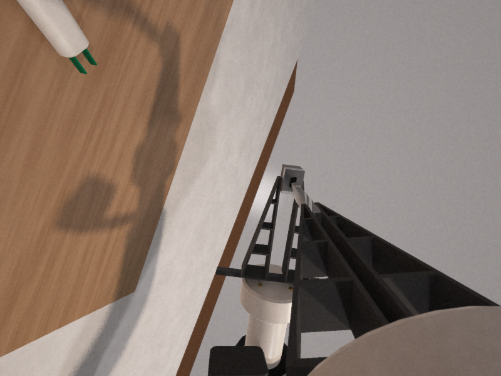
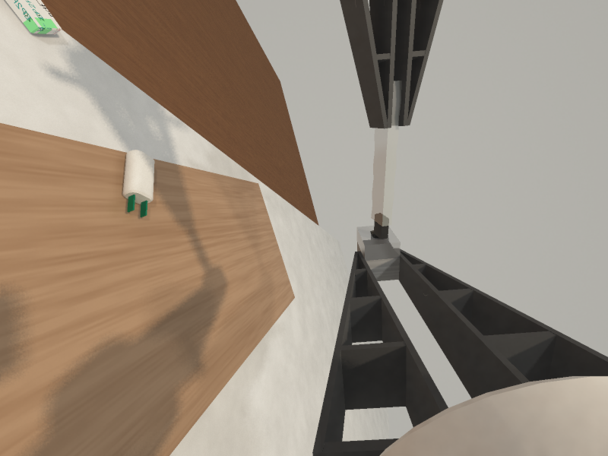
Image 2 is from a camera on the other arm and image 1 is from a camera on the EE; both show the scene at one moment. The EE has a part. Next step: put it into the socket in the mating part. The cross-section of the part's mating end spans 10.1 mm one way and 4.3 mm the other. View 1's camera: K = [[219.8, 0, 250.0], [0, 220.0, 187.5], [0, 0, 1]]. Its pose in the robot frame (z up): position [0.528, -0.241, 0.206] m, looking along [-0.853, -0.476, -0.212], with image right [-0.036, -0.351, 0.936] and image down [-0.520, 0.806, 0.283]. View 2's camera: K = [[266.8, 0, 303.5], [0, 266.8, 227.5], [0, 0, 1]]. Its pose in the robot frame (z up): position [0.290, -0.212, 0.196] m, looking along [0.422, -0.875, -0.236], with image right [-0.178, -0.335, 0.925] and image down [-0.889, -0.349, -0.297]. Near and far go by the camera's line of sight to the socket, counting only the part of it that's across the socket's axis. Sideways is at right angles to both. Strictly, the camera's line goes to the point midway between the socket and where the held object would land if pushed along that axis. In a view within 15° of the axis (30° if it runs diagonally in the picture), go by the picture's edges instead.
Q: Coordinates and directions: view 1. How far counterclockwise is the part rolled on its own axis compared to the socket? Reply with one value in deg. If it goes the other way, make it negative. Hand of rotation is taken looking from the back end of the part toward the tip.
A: 13

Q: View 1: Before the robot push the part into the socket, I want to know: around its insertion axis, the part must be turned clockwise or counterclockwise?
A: Clockwise

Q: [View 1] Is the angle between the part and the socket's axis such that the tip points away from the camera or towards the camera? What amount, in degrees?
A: towards, 2°

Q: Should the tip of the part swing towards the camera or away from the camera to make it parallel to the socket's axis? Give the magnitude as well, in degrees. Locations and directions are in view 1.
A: away, 2°

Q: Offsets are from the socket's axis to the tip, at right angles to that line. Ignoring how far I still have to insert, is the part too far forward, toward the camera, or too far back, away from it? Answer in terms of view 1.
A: It's too far back.

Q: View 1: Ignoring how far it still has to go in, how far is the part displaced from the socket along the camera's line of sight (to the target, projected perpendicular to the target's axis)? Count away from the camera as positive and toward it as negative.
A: +3.7 mm

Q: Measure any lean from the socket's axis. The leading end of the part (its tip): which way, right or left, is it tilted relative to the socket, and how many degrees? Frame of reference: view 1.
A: Left, 2°
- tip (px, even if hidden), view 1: (293, 186)
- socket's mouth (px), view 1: (292, 182)
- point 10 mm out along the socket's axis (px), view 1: (294, 185)
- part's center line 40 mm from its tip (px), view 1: (303, 201)
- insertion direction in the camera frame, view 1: [0.02, -0.30, 0.95]
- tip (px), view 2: (380, 235)
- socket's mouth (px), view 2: (376, 234)
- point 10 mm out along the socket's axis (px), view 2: (376, 218)
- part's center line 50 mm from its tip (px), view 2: (385, 143)
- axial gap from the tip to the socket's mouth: 0.9 mm
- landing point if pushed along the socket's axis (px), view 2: (380, 236)
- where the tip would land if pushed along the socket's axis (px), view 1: (293, 186)

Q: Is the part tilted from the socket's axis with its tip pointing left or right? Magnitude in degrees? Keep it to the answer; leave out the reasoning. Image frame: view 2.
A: left, 2°
